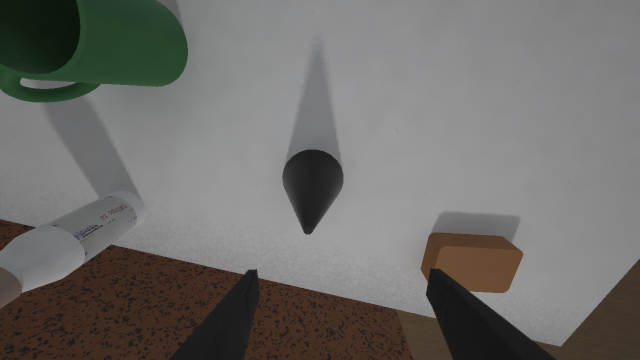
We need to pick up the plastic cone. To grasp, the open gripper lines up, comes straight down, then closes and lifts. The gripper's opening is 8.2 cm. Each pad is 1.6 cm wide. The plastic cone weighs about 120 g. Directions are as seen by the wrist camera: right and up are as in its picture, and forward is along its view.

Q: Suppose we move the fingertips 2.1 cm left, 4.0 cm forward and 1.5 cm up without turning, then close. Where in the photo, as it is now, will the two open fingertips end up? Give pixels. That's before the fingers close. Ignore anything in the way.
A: (242, 233) and (367, 232)

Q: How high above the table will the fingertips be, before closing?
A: 10.8 cm

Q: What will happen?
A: The fingers miss it, and close on air.
